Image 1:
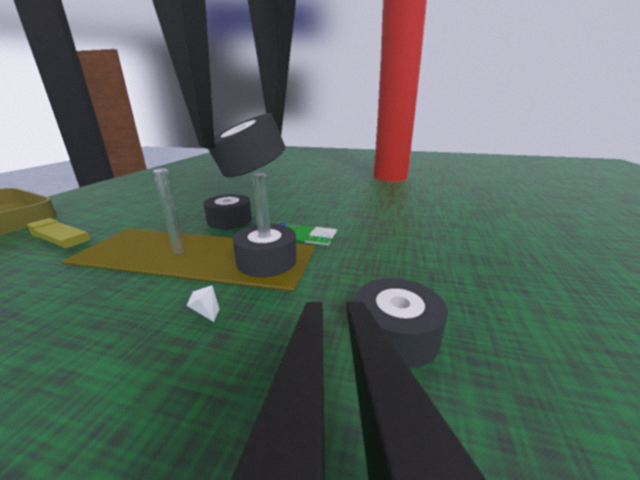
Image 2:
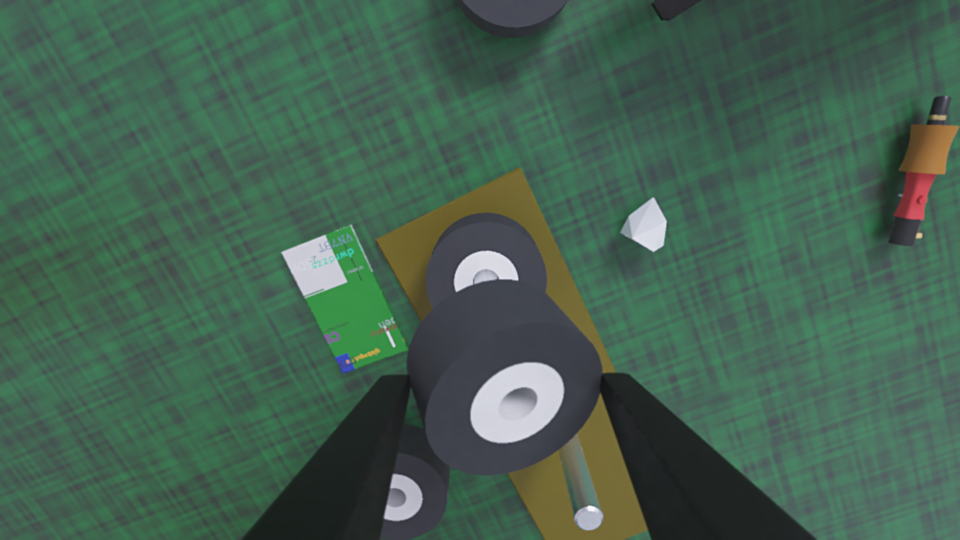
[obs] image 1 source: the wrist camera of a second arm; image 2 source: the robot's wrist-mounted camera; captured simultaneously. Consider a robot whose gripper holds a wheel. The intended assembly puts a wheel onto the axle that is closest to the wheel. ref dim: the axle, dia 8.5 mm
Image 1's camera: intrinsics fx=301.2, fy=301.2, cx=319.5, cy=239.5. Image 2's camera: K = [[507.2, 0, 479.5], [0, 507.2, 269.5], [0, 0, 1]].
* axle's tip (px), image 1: (259, 174)
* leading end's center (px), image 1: (254, 161)
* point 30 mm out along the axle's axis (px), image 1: (254, 121)
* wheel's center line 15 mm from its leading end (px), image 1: (242, 137)
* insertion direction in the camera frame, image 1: [0.00, 0.90, 0.43]
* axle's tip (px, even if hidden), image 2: (487, 327)
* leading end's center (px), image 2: (487, 351)
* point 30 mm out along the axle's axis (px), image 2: (489, 382)
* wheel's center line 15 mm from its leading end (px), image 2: (509, 388)
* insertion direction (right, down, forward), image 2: [0.00, -0.27, 0.96]
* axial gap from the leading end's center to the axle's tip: 7.7 mm
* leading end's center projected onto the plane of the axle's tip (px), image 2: (487, 338)
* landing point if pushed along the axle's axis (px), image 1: (255, 173)
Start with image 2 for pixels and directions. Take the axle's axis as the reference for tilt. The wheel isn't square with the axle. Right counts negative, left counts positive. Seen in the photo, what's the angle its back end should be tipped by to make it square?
18°
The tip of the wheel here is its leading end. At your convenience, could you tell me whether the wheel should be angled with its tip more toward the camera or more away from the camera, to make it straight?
Away
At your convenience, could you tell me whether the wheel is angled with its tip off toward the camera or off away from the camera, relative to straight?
Toward
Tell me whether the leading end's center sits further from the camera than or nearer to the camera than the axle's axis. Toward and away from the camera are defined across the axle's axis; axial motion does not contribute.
further
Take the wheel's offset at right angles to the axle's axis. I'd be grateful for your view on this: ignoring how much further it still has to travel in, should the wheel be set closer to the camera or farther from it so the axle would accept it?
closer
